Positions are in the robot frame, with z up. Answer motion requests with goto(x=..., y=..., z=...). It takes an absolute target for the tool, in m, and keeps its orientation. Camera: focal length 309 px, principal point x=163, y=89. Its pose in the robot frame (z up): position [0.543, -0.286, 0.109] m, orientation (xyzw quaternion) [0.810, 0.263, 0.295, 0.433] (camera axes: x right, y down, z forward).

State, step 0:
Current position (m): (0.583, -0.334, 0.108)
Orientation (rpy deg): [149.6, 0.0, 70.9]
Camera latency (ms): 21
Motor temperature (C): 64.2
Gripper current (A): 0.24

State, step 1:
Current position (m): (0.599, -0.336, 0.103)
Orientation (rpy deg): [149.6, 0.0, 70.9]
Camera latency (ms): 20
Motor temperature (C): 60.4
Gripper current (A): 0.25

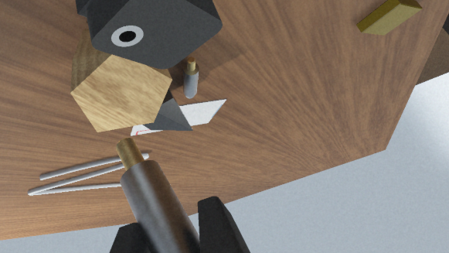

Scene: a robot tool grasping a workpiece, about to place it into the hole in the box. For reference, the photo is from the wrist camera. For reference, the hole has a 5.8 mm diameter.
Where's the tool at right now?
(0.599, -0.336, 0.103)
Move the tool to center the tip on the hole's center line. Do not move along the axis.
goto(x=0.604, y=-0.330, z=0.103)
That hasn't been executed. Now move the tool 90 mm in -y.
goto(x=0.599, y=-0.426, z=0.103)
